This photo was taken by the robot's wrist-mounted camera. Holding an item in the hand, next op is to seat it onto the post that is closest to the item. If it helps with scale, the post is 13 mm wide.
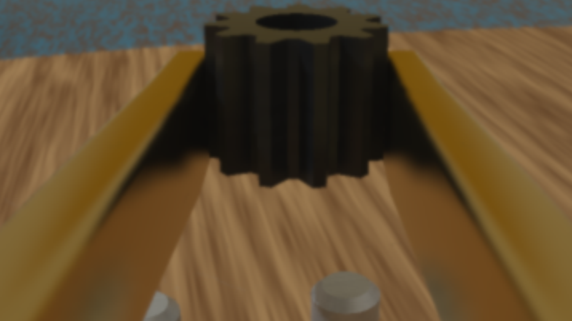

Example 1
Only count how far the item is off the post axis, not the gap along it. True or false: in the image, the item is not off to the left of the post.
False
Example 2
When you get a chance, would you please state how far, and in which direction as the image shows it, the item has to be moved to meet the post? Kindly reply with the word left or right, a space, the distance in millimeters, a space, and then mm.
right 9.0 mm
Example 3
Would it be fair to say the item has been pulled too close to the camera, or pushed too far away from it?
pushed
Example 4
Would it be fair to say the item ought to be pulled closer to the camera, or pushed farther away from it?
pulled
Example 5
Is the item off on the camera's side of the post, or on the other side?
the other side
